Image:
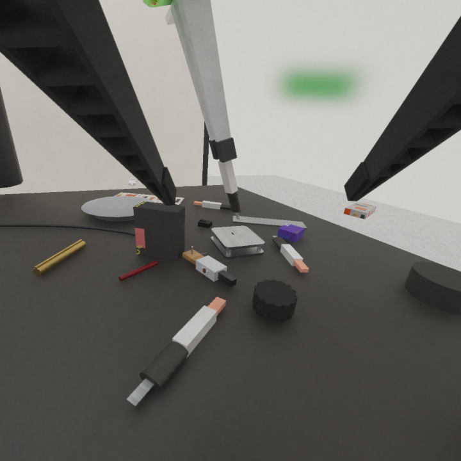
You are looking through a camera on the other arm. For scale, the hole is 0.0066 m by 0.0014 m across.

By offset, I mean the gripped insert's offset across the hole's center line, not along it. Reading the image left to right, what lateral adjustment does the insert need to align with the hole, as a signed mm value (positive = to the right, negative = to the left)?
-4.5 mm
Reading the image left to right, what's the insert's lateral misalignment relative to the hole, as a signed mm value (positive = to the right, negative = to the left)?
+4.5 mm
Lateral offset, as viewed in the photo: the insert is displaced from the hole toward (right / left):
Right
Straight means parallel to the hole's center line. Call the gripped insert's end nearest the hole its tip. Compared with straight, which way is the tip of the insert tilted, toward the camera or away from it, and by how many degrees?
Away from the camera, 10.1°
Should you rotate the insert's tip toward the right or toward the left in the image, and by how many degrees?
Toward the left, 16.8°
